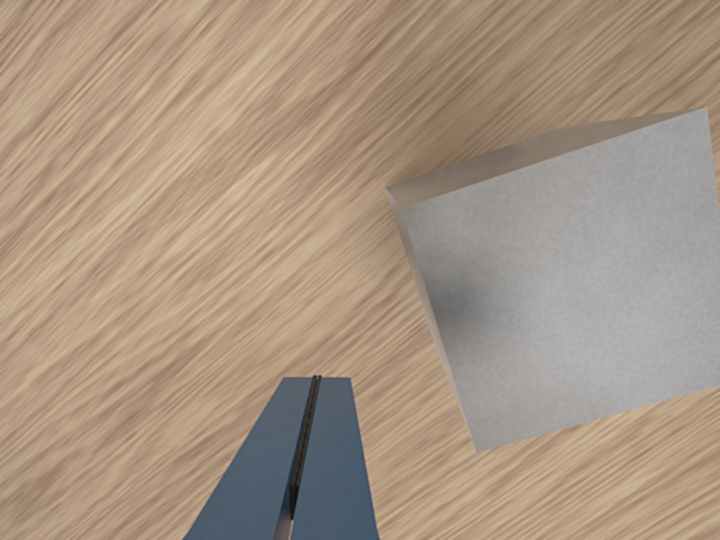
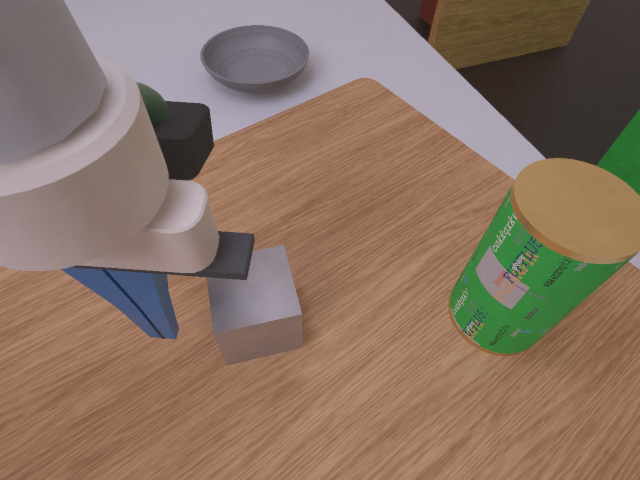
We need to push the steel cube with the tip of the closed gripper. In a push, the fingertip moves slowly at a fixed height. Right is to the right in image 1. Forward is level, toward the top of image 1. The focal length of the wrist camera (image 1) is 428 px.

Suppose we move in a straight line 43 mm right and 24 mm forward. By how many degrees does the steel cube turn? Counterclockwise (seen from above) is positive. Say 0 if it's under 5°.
0

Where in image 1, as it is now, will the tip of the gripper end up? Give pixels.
[509, 289]
